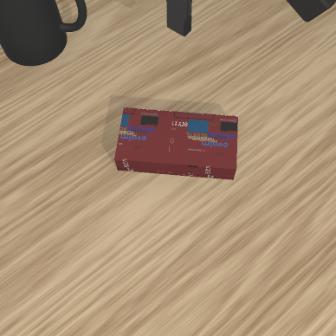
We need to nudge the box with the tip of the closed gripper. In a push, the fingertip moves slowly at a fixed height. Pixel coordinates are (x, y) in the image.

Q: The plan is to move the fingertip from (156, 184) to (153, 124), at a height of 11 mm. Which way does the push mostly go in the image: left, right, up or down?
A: up

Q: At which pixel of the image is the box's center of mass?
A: (177, 143)

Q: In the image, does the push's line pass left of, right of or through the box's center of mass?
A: Left of it

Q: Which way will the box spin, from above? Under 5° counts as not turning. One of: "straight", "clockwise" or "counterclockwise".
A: clockwise
